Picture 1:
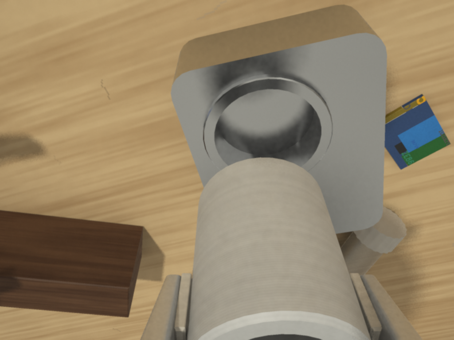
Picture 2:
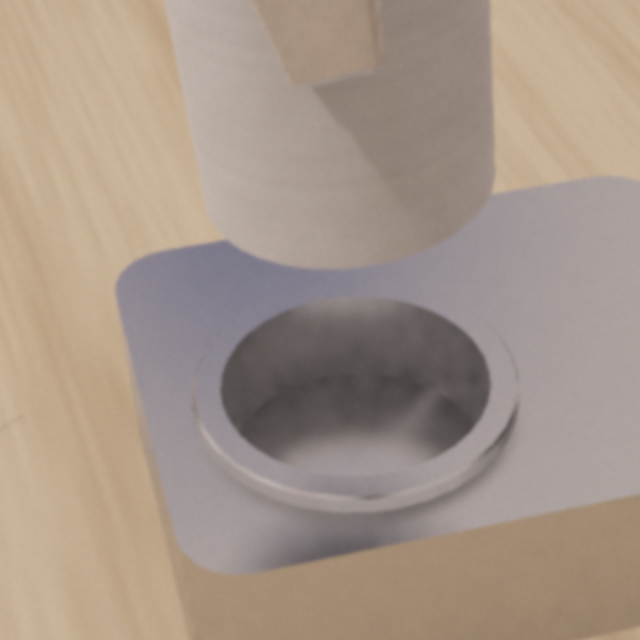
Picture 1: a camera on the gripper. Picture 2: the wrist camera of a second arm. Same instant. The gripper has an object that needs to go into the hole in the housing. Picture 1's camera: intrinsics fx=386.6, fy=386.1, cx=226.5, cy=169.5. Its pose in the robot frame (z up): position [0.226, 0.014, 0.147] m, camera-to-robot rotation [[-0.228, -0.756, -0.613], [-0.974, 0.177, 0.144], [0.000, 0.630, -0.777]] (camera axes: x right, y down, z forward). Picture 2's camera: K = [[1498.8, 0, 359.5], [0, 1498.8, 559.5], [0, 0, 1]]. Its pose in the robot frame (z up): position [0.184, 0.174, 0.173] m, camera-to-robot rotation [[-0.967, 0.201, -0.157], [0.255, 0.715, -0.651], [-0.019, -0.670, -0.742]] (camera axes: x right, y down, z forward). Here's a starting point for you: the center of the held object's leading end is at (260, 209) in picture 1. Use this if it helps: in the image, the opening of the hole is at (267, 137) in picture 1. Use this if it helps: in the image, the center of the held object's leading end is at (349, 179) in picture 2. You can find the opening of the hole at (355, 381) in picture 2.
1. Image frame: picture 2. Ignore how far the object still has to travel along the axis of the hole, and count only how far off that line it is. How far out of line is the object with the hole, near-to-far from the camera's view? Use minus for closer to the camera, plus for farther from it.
-5 mm
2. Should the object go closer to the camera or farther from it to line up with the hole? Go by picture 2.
Farther
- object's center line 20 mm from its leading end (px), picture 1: (266, 263)
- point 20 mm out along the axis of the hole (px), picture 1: (272, 172)
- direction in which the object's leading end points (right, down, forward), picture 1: [0.00, -0.57, 0.82]
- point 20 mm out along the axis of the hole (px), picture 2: (352, 265)
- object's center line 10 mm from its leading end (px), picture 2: (340, 105)
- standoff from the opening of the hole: 37 mm
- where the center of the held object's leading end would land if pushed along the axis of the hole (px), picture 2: (355, 404)
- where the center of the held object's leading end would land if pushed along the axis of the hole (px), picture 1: (253, 137)
